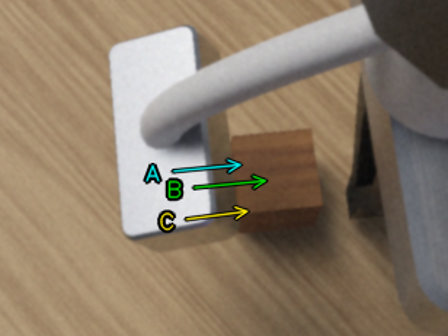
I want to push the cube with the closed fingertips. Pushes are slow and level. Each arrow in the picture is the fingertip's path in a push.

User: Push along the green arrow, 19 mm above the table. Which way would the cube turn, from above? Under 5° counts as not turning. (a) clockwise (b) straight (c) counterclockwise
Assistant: b

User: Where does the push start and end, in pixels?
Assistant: From [194, 187] to [265, 180]
